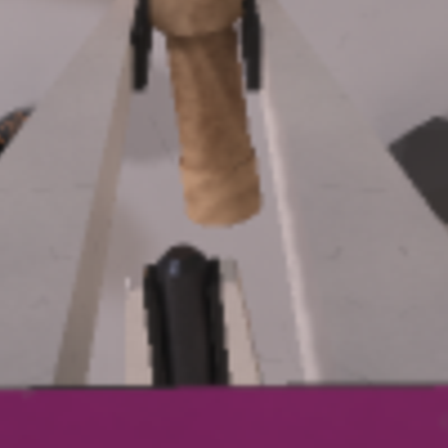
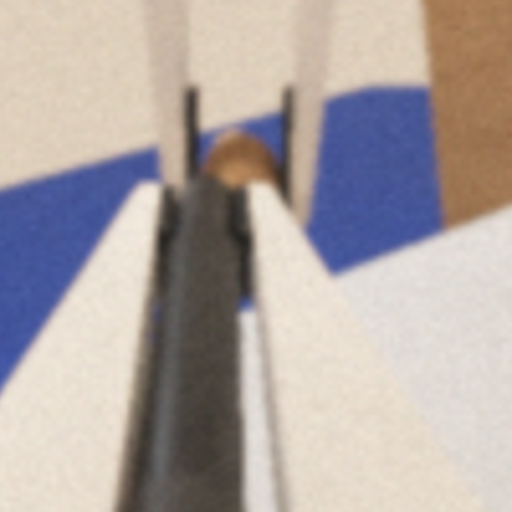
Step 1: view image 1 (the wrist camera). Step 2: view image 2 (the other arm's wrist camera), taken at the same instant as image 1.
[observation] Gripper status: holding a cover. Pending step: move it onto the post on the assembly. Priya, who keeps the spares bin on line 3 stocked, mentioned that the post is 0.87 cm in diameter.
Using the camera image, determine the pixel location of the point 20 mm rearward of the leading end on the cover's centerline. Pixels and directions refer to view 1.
(210,102)
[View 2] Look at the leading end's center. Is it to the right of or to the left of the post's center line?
right
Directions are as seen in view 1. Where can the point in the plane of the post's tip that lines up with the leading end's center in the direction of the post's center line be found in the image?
(225,223)
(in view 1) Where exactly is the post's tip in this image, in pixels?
(181,251)
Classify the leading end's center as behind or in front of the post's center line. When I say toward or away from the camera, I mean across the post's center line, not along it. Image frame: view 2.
behind
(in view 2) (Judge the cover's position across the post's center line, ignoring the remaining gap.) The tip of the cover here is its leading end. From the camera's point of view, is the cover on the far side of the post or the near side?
The far side
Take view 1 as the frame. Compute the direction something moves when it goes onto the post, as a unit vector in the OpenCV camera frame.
[0.07, 0.96, 0.27]
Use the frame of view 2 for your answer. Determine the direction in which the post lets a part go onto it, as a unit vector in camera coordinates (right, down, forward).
[-0.02, 0.27, -0.96]
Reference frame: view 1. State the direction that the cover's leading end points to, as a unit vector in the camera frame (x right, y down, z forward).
[0.12, 0.96, 0.26]
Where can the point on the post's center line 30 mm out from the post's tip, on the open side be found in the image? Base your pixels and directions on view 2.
(209,153)
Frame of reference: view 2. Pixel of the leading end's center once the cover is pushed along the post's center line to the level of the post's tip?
(256,254)
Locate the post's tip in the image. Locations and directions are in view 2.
(206,198)
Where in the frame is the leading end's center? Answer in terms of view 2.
(256,249)
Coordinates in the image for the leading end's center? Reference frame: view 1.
(224,209)
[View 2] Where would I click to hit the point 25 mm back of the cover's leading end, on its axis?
(245,207)
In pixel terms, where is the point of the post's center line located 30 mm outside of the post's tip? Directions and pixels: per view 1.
(166,83)
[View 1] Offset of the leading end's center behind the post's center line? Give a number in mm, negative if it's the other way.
+8.7
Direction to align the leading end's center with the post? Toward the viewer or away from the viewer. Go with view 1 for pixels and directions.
toward
